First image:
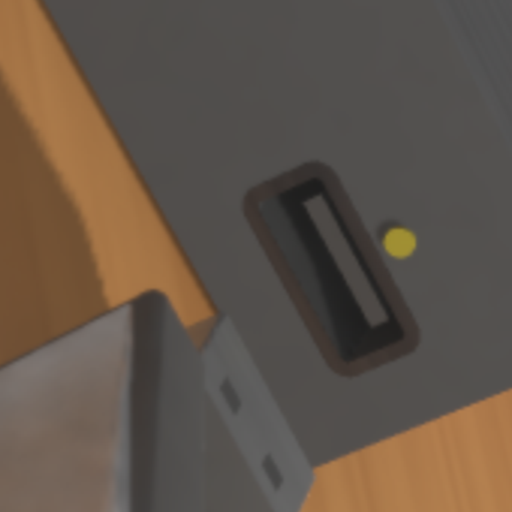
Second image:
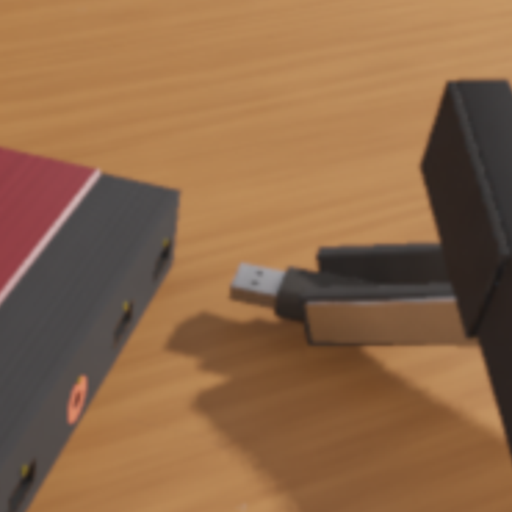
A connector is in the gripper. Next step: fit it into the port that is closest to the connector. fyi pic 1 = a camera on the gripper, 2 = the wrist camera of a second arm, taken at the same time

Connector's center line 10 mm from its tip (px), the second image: (273, 289)

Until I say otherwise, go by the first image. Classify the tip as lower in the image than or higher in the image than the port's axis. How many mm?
1.2 mm lower

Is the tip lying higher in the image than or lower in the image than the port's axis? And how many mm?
1.2 mm lower
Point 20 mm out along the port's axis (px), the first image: (253, 396)
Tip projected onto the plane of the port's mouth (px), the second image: (162, 263)
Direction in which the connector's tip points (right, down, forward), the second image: [-0.93, -0.17, 0.32]
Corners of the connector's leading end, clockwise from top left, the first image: (162, 336), (226, 308), (318, 477), (254, 502)
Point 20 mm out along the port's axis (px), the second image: (237, 278)
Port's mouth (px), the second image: (162, 259)

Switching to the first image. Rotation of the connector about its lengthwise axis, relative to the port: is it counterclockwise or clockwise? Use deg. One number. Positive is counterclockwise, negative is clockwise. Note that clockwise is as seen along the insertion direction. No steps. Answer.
-1
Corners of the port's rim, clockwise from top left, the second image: (170, 240), (168, 256), (154, 279), (156, 263)
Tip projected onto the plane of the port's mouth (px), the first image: (317, 286)
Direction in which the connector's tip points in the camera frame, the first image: [0.24, -0.47, 0.85]
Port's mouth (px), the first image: (331, 271)
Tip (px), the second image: (234, 281)
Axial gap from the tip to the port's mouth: 19.3 mm
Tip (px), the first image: (240, 407)

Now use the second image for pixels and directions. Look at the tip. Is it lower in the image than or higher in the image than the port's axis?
Lower
